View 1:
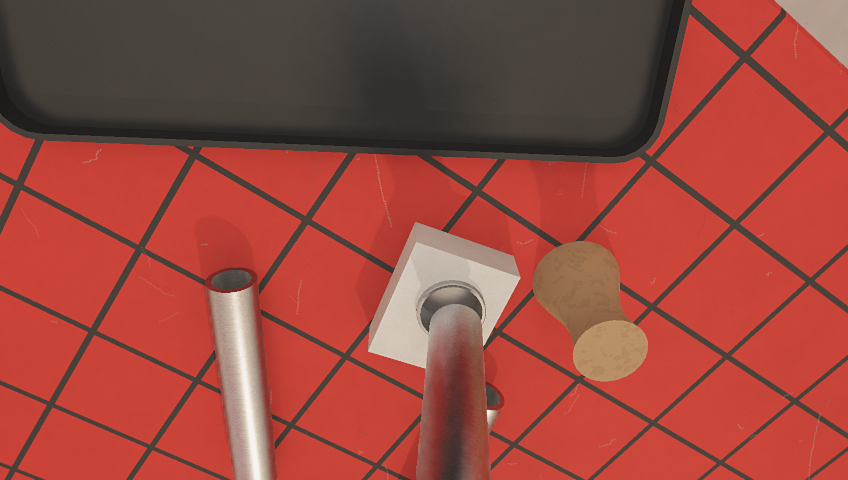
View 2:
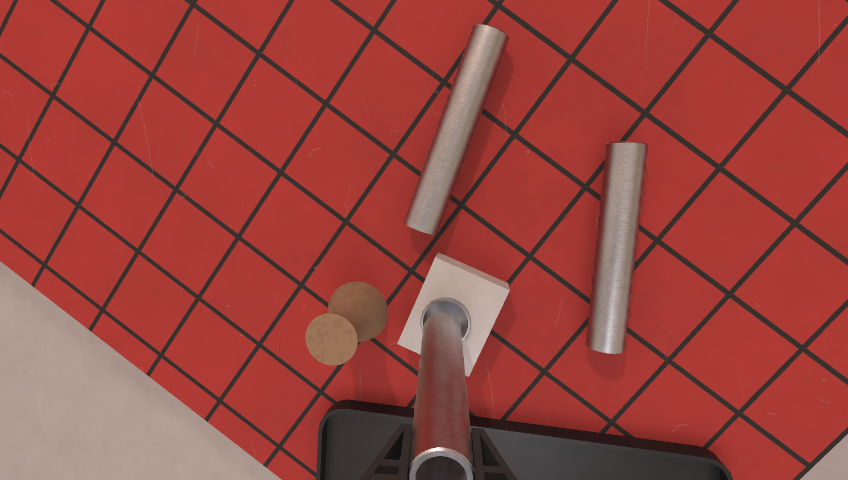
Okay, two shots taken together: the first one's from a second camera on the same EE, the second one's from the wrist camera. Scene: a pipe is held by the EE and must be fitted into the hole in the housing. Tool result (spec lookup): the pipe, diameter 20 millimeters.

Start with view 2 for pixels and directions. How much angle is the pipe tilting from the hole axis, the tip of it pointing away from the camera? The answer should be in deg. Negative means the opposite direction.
-3
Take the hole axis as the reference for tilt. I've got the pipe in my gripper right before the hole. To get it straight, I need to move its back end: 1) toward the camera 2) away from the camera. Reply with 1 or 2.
1
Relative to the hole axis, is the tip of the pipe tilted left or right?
left
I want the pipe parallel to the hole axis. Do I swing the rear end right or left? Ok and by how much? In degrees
left, 6°
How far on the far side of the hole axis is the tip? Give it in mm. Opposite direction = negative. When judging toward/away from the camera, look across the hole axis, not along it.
0.9
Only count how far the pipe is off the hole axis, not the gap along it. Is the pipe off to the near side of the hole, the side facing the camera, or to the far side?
far
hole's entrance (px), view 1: [451, 314]
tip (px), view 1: [455, 327]
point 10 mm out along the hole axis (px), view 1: [453, 328]
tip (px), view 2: [441, 330]
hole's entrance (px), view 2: [445, 323]
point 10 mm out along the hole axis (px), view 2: [443, 329]
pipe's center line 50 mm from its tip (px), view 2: [441, 378]
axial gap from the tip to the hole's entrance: 10.1 mm
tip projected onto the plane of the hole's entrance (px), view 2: [443, 324]
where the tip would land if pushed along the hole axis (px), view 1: [453, 312]
